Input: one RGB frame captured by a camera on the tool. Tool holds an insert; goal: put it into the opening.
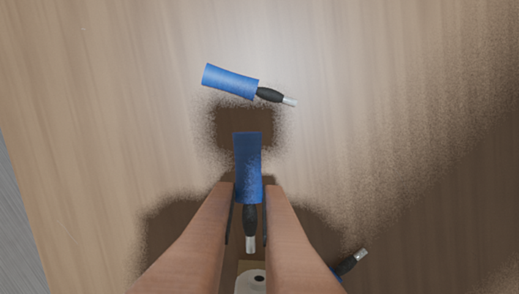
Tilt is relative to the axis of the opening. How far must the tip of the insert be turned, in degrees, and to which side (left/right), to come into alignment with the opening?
5.6 degrees, left
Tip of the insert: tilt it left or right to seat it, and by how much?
Left by 5.6°
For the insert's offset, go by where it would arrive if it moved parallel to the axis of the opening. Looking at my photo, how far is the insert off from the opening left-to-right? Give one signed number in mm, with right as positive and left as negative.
-4.3 mm
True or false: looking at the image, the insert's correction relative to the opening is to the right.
True
